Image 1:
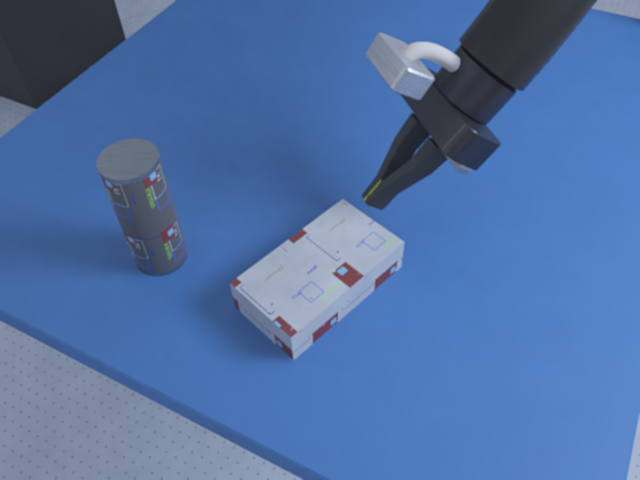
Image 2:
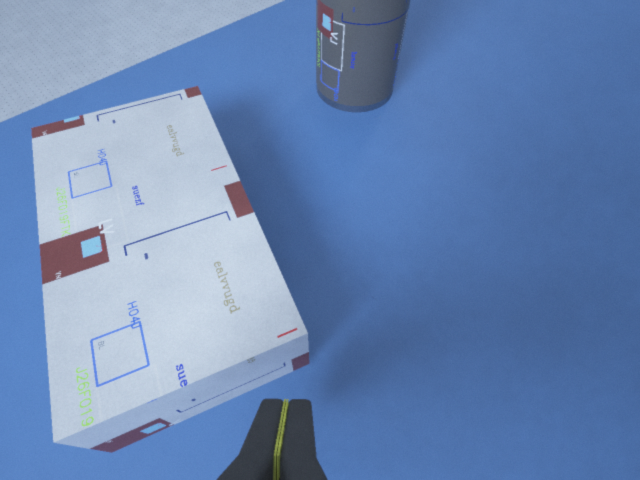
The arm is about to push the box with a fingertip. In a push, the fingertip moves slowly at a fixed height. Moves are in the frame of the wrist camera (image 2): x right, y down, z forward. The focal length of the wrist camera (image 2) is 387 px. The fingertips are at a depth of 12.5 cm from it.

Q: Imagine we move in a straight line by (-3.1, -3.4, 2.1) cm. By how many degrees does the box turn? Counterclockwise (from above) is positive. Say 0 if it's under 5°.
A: 0

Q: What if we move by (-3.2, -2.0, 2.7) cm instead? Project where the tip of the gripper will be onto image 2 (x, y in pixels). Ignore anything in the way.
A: (209, 348)

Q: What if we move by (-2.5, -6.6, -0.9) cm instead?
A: (201, 229)

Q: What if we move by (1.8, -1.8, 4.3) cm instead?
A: (336, 342)
